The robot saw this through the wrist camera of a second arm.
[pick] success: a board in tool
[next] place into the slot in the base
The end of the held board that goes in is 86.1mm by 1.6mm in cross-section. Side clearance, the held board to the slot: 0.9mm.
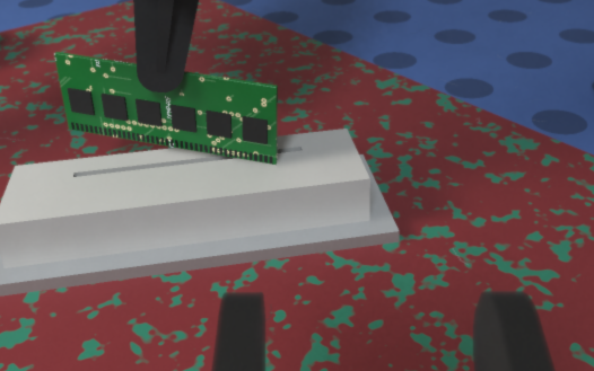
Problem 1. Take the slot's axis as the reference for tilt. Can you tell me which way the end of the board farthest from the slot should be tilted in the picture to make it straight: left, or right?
Left
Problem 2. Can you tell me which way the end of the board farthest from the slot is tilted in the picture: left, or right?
Right
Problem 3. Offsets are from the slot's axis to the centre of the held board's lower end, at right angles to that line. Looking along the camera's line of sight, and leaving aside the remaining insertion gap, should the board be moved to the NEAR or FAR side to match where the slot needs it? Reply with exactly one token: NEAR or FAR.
NEAR
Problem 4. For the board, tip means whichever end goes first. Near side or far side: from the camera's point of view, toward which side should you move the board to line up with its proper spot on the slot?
Near side
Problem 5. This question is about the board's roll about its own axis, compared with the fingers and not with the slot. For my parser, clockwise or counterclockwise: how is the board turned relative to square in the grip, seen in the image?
clockwise
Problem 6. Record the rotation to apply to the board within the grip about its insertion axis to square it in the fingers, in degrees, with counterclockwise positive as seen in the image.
+23°
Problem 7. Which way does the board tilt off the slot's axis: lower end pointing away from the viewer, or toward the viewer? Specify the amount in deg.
9° away
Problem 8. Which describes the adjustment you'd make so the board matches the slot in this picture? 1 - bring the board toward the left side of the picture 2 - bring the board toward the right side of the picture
2
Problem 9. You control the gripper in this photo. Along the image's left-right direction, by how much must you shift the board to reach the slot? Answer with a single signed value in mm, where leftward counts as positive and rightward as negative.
-7 mm
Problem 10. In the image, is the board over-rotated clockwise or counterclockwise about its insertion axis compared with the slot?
clockwise
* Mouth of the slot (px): (190, 161)
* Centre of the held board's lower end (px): (170, 145)
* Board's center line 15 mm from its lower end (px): (167, 114)
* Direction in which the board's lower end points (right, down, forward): [-0.03, 0.82, 0.57]
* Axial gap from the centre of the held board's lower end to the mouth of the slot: 4 mm
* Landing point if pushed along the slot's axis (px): (172, 155)
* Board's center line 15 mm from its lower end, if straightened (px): (165, 111)
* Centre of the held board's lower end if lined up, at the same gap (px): (188, 151)
